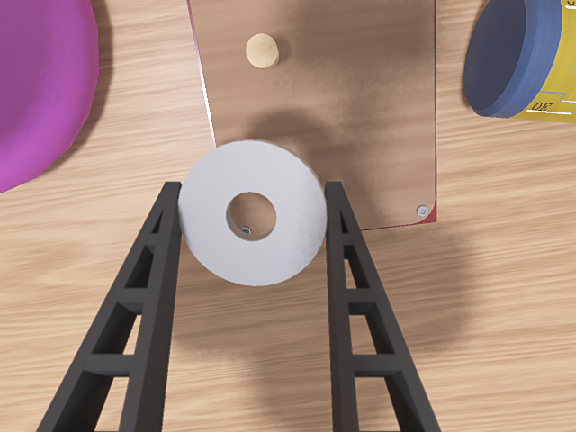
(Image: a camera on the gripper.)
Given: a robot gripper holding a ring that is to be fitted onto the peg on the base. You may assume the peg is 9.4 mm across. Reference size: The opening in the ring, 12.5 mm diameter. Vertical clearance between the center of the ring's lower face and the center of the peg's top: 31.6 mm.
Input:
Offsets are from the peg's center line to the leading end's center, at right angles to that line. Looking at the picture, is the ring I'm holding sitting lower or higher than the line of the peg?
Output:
lower

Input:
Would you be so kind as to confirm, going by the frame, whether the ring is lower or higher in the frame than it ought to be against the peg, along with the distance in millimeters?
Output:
Lower, 39.5 mm

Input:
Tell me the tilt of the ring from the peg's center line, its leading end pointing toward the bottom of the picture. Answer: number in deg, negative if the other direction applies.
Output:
+3

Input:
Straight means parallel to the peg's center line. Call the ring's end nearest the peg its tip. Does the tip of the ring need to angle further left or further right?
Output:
Further left

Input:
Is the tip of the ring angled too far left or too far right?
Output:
Too far right

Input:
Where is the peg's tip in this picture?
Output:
[261, 51]

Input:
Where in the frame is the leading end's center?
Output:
[254, 211]

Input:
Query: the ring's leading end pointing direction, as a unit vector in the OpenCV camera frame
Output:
[0.11, -0.27, 0.96]

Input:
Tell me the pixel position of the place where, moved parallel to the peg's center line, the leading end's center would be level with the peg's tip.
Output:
[261, 181]
